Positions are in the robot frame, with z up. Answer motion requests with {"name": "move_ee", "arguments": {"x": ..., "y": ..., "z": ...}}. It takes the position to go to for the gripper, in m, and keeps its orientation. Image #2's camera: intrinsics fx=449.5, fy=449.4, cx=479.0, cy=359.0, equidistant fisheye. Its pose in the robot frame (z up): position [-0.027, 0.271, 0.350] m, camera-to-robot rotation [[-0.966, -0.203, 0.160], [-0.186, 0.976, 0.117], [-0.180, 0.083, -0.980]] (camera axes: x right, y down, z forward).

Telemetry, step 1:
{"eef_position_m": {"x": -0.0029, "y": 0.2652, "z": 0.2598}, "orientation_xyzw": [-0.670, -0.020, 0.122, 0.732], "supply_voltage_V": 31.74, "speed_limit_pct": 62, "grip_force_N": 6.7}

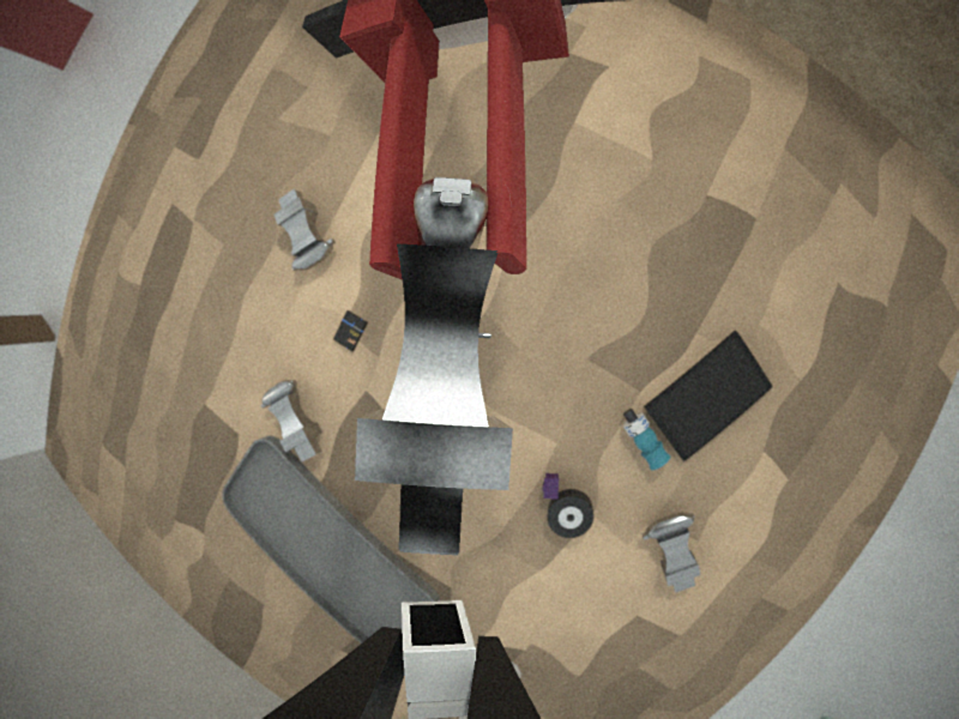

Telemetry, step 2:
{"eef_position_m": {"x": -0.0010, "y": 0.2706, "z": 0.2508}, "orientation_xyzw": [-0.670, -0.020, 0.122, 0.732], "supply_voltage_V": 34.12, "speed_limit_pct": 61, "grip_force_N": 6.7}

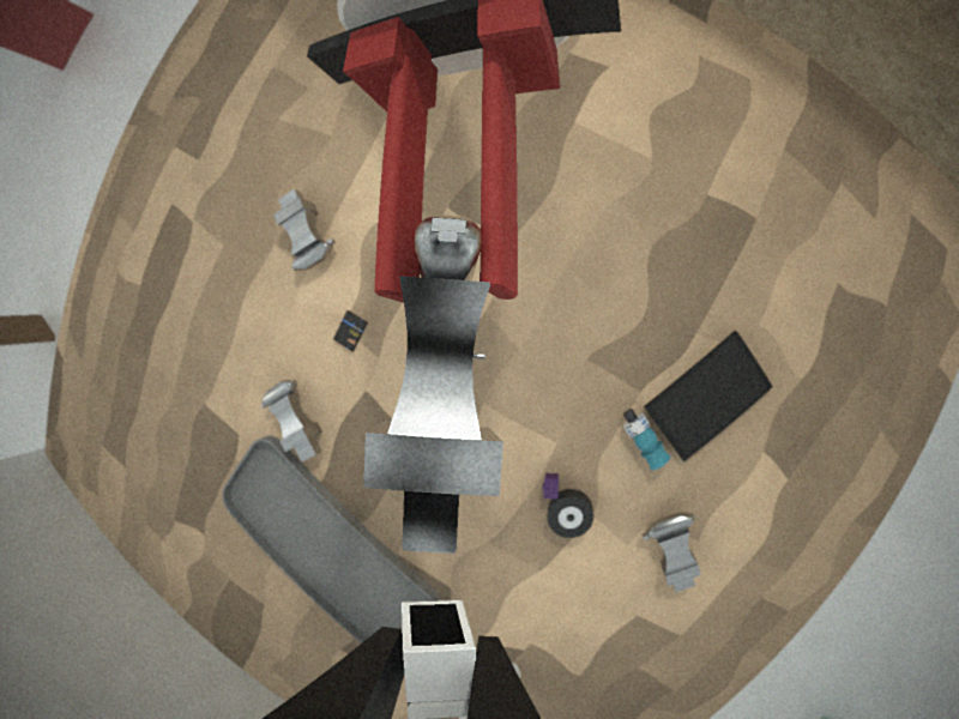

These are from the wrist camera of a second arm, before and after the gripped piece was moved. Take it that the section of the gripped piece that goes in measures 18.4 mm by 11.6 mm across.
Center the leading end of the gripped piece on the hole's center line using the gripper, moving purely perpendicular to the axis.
{"name": "move_ee", "arguments": {"x": -0.0031, "y": 0.2698, "z": 0.2553}}
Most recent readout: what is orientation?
[-0.670, -0.020, 0.122, 0.732]
